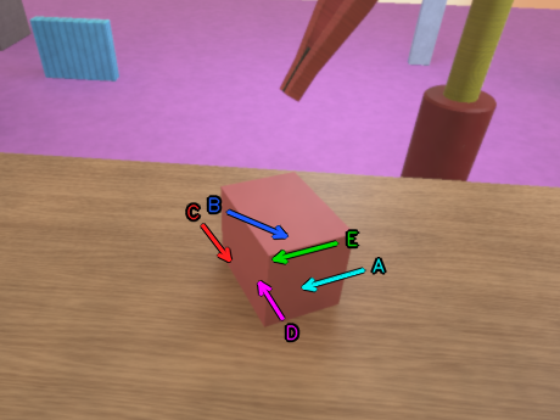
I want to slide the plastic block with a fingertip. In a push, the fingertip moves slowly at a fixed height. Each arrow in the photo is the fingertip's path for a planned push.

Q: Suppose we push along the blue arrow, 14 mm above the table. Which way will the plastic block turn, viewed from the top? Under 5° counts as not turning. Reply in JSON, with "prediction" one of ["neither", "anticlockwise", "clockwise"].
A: {"prediction": "clockwise"}

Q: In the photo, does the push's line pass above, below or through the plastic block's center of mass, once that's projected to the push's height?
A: Above it

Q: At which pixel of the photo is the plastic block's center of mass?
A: (280, 245)

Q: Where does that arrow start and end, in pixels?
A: From (228, 212) to (285, 235)
